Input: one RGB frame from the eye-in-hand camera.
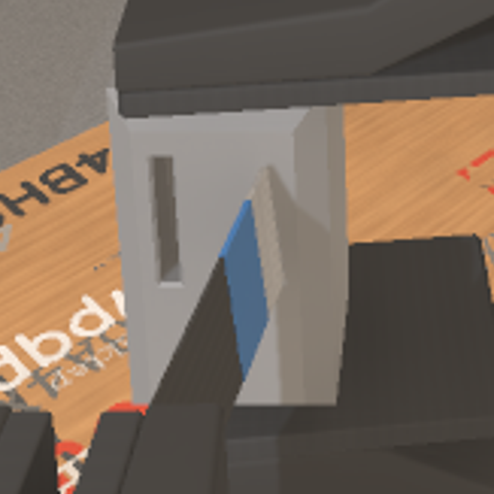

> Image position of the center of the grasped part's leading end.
(272, 224)
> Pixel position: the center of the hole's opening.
(165, 222)
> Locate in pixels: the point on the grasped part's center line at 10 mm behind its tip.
(231, 320)
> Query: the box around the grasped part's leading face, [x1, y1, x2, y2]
[261, 165, 283, 280]
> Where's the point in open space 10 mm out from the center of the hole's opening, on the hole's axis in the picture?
(132, 317)
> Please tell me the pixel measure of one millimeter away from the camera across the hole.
10.7
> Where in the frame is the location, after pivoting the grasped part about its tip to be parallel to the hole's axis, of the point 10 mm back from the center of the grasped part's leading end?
(251, 320)
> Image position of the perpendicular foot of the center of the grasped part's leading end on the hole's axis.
(163, 229)
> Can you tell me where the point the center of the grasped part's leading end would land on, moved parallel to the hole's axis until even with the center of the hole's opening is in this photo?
(274, 217)
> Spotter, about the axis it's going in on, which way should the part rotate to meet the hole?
Clockwise
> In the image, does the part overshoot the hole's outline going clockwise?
No.
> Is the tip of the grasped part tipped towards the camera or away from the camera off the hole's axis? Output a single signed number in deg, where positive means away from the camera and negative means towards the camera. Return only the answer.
-3
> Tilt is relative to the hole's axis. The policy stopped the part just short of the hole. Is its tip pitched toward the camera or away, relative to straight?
Its tip is pitched toward the camera.
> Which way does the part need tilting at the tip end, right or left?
Left
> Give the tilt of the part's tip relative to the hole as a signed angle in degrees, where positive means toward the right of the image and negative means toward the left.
+8°
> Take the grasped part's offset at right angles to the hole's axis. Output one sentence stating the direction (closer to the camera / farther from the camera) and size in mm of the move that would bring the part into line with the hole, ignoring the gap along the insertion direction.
Move it 3 mm farther from the camera.
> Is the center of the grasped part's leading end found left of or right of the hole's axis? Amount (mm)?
8 mm right
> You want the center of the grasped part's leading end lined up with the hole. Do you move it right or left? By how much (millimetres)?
8 mm left
